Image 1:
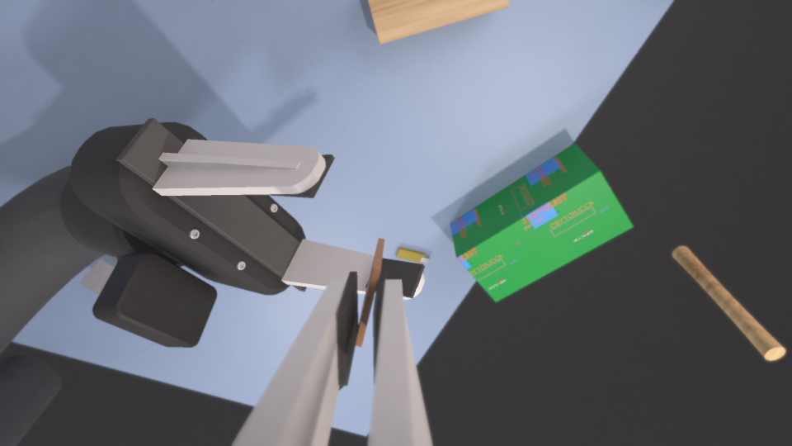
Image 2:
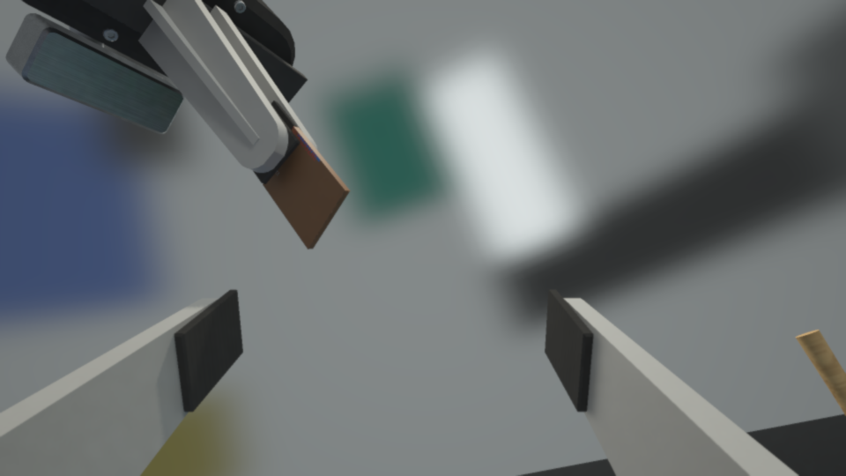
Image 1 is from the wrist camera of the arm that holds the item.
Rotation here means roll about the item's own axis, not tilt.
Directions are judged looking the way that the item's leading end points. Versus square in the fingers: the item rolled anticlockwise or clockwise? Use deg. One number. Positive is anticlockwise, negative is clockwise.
-14
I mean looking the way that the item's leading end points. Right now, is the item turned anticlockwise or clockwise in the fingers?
clockwise
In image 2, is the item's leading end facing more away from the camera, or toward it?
toward
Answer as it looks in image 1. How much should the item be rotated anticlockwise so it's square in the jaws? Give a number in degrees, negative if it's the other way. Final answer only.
14
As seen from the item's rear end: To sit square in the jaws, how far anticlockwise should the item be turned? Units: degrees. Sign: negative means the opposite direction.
14
